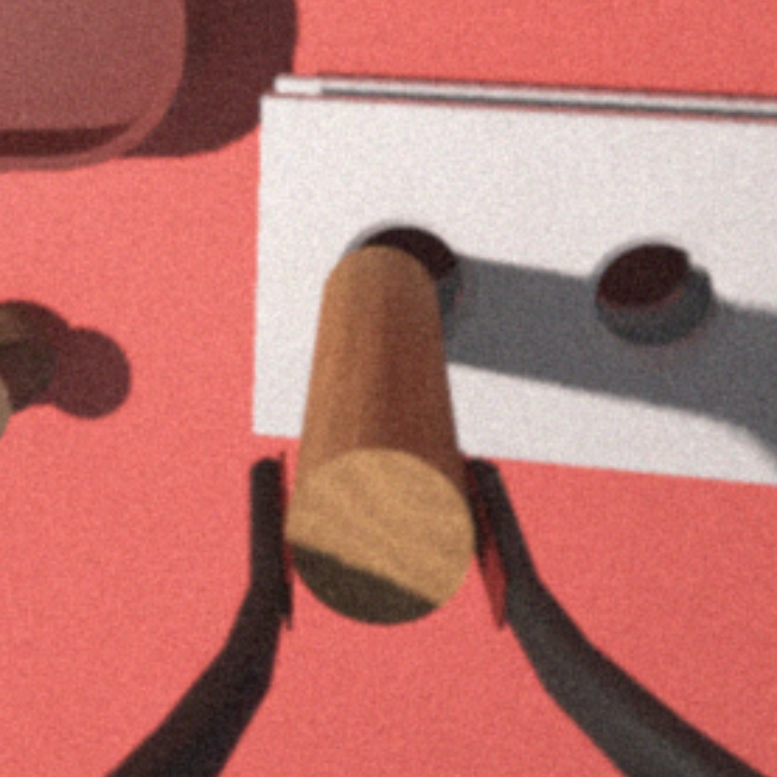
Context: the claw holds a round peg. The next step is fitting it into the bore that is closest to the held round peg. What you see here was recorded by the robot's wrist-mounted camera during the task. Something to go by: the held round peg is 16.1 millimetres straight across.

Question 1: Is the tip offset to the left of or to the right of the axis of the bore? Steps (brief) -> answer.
Tip at (378, 302), bore at (405, 284)
Gap along the axis ≈ 3.3 mm
Pushed straight in, it lands at (379, 294)
Its miss has a component of 24.8 px to the left
Scale that way ≈ 7.1 px/mm
Offset = 24.8 / 7.1 = 3.5 mm
=> left
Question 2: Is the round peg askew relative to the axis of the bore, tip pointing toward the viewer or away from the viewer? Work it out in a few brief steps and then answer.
If it were straight, the round peg would be seen about 21° from end-on
It's seen about 19° from end-on
Its back end leans 21 - 19 = 2° toward the viewer, so its tip points away from the viewer
=> away
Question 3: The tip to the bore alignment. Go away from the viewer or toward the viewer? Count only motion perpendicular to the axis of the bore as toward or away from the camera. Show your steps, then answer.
Tip at (378, 302), bore at (405, 284)
Gap along the axis ≈ 3.3 mm
Pushed straight in, it lands at (379, 294)
Its miss has a component of 12.2 px away from the viewer
Scale that way ≈ 6.72 px/mm
Offset = 12.2 / 6.72 = 1.8 mm
=> toward
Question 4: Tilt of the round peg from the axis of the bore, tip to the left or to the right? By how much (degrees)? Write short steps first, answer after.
Tip at (378, 302)
50 mm back along its center line: (378, 469)
If it were straight, that would be at (358, 488)
The difference has a component of 18.5 px to the right
At about 10.35 px/mm, that's 18.5 / 10.35 = 1.8 mm
Its back end leans asin(1.8 / 50) = 2° that way, so its tip points to the left
=> left, 2°
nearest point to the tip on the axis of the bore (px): (405, 292)
